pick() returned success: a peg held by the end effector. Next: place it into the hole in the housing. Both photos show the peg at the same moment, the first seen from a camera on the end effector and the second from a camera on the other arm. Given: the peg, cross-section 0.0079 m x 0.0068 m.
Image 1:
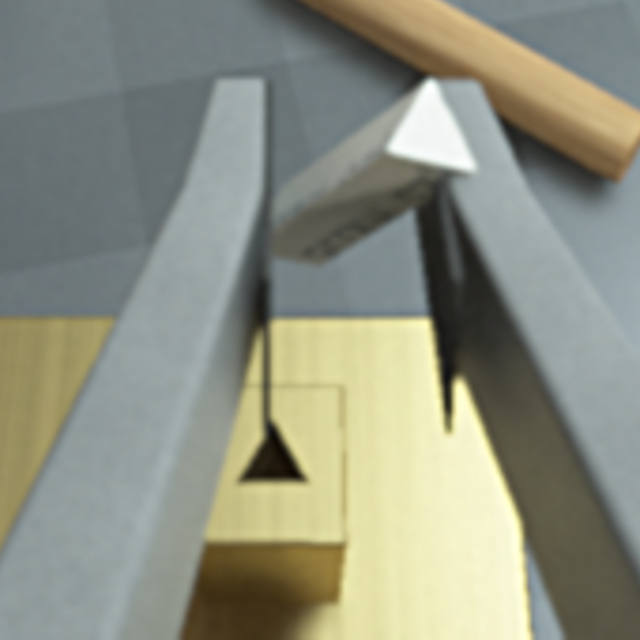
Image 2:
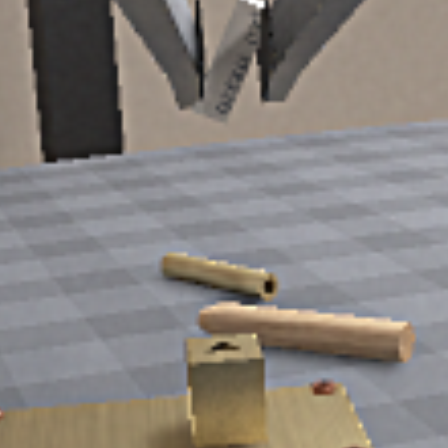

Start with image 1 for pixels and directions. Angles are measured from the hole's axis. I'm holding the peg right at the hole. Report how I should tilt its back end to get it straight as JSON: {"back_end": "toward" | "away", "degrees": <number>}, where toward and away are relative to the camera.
{"back_end": "away", "degrees": 8.9}
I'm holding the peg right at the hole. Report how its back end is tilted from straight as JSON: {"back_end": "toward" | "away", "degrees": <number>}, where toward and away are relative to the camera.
{"back_end": "toward", "degrees": 8.9}
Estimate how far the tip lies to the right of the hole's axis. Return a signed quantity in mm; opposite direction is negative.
0.2
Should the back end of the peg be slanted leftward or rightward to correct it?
It should be slanted leftward.
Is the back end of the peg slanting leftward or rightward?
It slants rightward.
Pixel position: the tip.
[281, 234]
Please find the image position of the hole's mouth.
[273, 461]
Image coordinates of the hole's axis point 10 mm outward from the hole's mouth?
[274, 425]
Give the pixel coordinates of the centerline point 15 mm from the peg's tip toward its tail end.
[360, 181]
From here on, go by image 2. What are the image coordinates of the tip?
[207, 114]
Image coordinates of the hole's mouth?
[223, 347]
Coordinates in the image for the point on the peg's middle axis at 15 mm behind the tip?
[234, 52]
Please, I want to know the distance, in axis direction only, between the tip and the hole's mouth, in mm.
52.8
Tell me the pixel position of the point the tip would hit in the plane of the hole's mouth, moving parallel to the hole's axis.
[223, 347]
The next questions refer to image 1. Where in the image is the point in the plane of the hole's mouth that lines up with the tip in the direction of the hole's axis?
[275, 461]
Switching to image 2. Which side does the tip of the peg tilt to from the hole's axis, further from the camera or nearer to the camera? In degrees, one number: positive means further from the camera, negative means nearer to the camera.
7.9
